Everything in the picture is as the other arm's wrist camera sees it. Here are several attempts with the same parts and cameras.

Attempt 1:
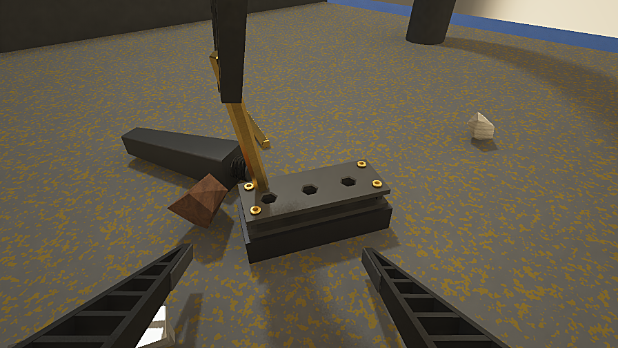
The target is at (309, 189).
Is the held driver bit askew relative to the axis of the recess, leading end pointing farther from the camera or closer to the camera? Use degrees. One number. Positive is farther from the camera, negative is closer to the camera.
+7

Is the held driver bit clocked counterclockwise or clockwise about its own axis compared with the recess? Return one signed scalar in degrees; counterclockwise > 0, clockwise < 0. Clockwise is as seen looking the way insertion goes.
+5

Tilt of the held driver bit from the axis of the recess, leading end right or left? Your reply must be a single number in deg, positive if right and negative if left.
+7

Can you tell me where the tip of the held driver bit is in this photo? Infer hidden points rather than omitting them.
(262, 187)

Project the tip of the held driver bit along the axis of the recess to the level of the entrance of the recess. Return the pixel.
(262, 188)

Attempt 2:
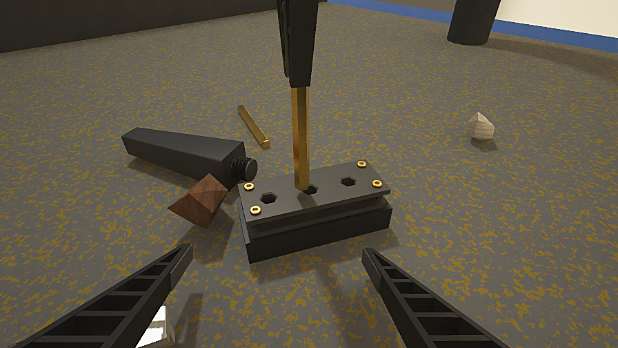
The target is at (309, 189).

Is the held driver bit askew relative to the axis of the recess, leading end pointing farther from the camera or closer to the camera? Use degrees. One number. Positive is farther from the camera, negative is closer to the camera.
0

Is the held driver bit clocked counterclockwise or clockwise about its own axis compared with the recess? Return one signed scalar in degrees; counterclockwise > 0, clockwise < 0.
-5

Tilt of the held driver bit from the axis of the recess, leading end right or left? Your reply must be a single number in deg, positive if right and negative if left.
0

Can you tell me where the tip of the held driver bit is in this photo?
(302, 186)

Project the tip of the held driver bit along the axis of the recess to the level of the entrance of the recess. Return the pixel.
(302, 193)

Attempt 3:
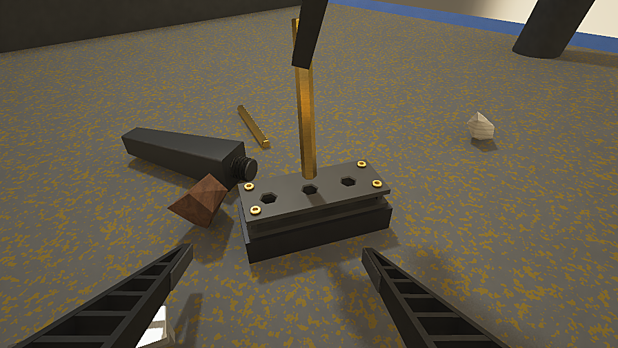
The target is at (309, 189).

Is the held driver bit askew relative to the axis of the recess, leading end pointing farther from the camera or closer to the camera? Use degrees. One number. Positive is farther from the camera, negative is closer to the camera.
-7

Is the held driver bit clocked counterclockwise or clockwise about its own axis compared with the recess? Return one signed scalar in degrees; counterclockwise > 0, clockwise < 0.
-17

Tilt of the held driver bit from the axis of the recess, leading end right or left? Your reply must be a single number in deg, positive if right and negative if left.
+3

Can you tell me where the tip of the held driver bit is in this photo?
(309, 176)

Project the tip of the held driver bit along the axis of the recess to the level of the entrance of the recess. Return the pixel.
(309, 189)

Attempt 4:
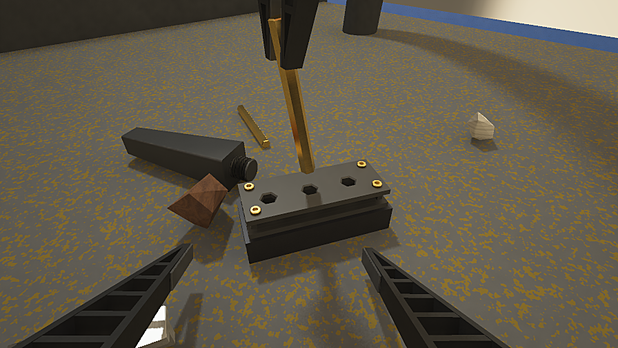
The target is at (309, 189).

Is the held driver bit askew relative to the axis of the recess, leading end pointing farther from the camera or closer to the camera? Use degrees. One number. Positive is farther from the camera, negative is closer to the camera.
+2

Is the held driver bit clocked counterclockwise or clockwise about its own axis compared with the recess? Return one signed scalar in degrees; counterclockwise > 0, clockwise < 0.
0

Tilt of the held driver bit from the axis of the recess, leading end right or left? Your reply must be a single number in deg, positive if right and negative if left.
+9

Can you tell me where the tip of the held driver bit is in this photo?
(308, 170)

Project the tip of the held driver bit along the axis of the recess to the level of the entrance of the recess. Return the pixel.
(308, 186)

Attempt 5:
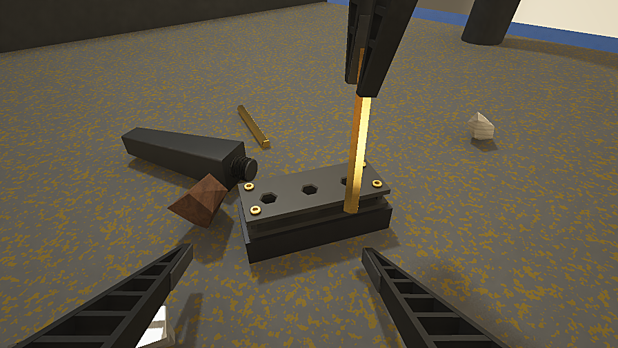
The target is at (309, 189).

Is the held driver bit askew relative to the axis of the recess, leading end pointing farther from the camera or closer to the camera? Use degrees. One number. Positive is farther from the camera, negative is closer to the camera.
-19

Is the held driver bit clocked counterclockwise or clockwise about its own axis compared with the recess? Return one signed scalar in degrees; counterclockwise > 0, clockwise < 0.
-1

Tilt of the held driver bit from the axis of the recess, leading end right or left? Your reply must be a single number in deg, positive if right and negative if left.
-2

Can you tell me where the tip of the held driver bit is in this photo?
(350, 210)

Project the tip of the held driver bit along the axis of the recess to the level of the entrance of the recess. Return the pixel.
(350, 212)

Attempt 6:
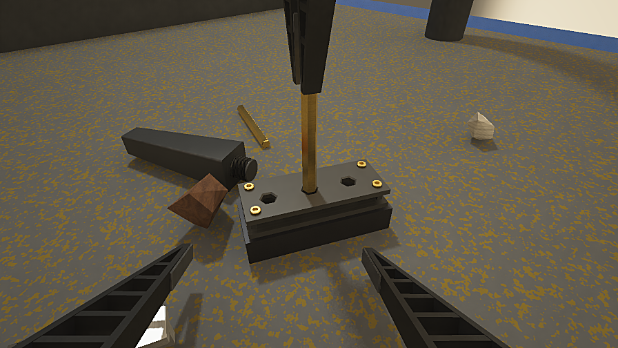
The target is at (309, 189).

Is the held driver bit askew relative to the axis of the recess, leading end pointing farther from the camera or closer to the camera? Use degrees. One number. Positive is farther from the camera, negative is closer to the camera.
0

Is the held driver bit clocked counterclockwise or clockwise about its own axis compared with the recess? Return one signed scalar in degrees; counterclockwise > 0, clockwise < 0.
0

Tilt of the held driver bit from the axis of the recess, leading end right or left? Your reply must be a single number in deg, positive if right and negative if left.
0

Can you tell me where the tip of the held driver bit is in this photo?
(309, 188)

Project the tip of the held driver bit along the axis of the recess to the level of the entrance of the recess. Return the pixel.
(309, 189)

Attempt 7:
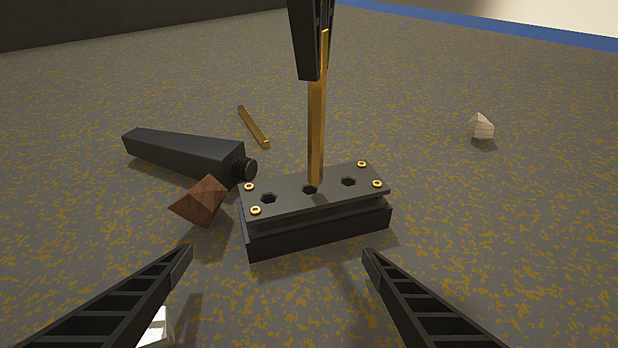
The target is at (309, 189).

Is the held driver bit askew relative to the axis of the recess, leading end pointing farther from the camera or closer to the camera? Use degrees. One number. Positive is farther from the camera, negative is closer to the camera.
+1

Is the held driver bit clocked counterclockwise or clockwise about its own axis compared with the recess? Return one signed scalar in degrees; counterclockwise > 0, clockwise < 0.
-19

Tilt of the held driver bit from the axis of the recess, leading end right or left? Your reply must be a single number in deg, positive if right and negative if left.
0

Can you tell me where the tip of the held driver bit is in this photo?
(315, 182)

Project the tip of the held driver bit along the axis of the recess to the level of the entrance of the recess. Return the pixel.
(314, 192)

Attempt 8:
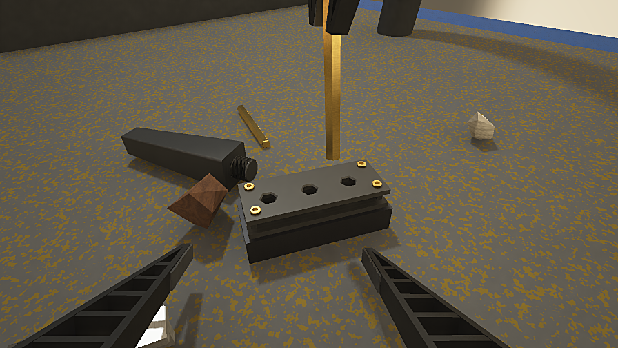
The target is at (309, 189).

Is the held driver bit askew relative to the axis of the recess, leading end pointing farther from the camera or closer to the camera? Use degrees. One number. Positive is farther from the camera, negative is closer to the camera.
-7

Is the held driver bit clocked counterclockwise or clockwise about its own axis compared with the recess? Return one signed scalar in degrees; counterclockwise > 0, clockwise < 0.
+9

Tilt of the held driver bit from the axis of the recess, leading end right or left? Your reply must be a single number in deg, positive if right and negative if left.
+3

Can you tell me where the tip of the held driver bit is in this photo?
(332, 157)

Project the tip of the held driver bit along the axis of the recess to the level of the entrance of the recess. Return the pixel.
(331, 192)
